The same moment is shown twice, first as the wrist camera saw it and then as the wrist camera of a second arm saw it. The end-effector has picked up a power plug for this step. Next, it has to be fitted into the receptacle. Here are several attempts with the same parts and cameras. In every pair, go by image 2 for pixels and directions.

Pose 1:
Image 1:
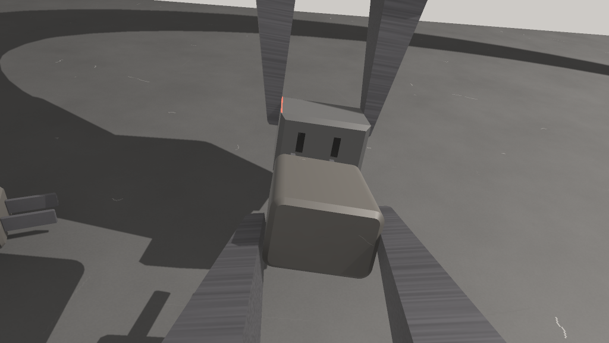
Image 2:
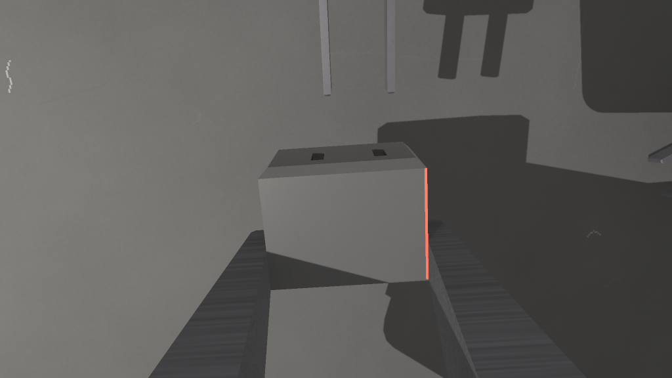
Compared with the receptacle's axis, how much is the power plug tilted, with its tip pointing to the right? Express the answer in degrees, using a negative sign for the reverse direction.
-1
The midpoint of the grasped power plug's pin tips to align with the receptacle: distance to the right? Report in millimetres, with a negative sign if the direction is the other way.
-3
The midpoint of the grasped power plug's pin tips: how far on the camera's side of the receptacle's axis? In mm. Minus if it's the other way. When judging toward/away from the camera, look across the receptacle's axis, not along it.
-3
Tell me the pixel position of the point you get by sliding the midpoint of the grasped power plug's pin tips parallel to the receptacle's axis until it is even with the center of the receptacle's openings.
(361, 150)

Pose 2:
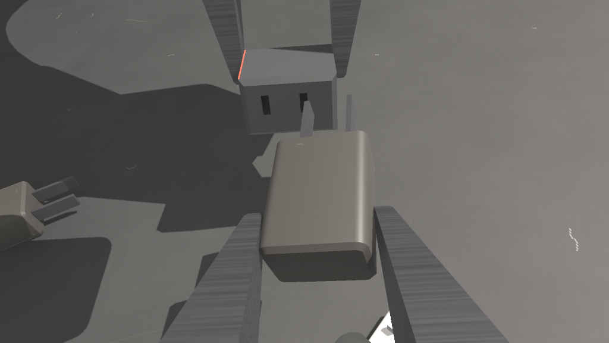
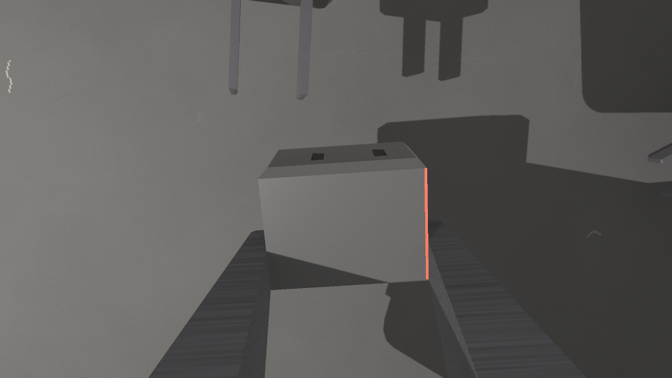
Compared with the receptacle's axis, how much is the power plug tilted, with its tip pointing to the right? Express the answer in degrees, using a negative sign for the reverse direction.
-8
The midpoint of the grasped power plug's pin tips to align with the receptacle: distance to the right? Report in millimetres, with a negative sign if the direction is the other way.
15
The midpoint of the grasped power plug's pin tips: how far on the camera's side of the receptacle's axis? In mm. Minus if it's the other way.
6
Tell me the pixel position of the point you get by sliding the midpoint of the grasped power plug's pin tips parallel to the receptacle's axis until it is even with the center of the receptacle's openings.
(275, 165)
